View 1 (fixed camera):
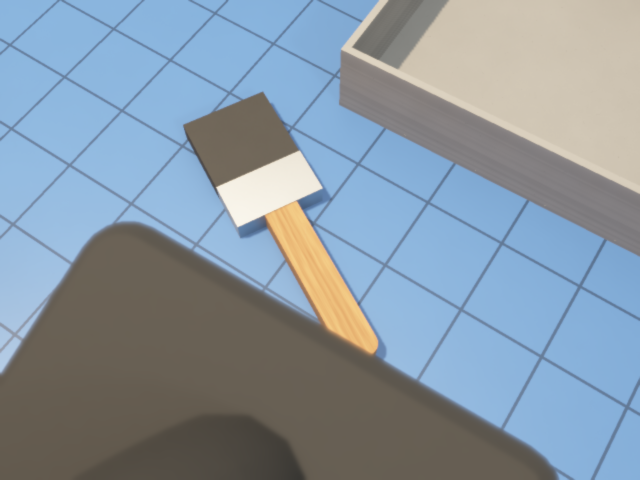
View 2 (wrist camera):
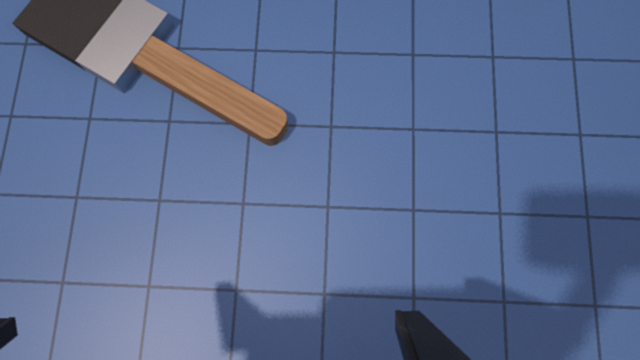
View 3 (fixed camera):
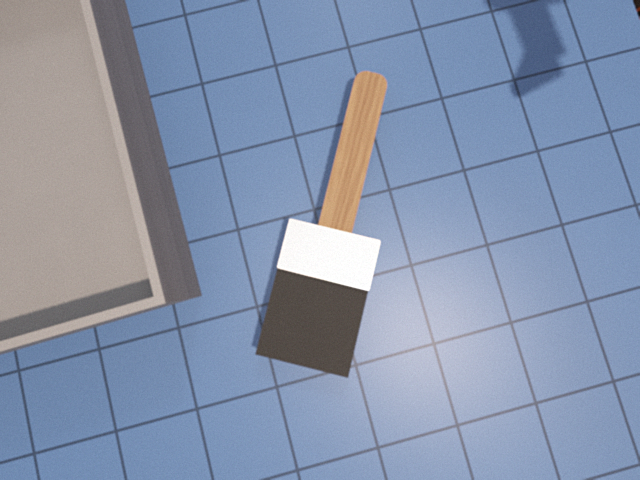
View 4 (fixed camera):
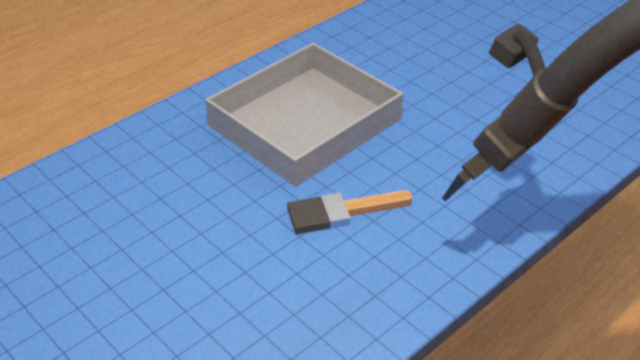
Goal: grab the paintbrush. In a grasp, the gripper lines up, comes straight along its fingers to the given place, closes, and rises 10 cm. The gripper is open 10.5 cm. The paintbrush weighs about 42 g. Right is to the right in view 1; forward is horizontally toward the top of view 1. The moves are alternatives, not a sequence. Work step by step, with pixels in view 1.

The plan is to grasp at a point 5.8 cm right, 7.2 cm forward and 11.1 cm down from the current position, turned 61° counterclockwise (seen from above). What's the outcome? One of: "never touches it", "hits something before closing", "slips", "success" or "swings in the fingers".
Open fingertips: (271, 426) and (456, 315)
Their height above the table: -0.2 cm
Way in: a finger hits the table at (463, 318).
Answer: hits something before closing

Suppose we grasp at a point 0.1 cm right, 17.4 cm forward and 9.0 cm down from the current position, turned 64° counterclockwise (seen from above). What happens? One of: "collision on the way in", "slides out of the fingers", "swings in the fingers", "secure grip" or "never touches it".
Open fingertips: (162, 214) and (337, 118)
Their height above the table: 1.9 cm
Way in: clear.
Between the pads: nothing. They close 0.5 cm short of it.
Answer: never touches it

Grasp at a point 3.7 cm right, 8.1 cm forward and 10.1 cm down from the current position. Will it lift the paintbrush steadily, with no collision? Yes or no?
Open fingertips: (229, 293) and (422, 400)
Their height above the table: 0.8 cm
Way in: clear.
The fingers overlap it by 0.4 cm from their tips.
They only catch its edge, so the first finger pushes it aside.
Answer: No
